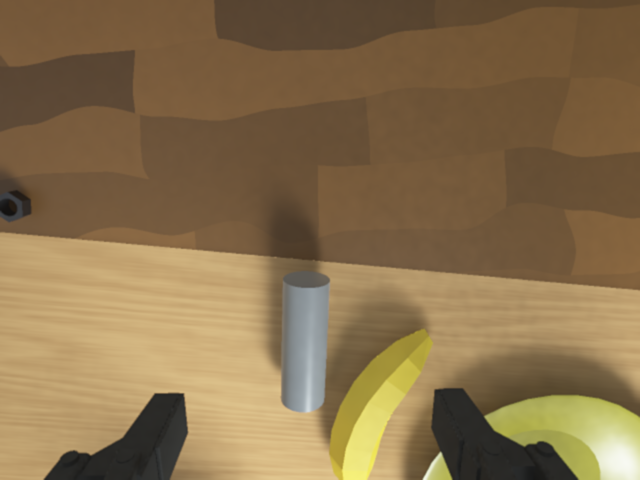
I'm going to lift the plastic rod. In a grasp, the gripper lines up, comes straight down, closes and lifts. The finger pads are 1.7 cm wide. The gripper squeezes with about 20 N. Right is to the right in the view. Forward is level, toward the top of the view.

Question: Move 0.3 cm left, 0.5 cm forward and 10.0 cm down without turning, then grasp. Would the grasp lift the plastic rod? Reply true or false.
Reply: false
